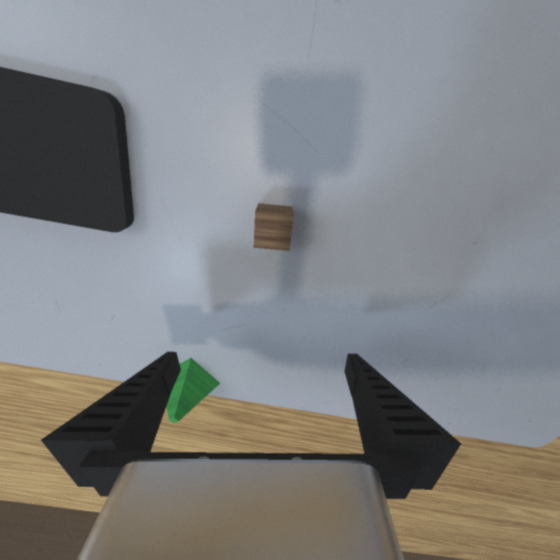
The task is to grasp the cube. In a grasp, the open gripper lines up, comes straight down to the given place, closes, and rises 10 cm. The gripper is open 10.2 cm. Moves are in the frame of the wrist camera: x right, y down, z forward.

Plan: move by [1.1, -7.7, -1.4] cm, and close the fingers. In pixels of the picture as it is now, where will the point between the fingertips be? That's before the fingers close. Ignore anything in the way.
[281, 231]

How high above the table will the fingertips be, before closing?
1.6 cm

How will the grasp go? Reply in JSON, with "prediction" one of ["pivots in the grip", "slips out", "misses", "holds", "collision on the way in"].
{"prediction": "holds"}
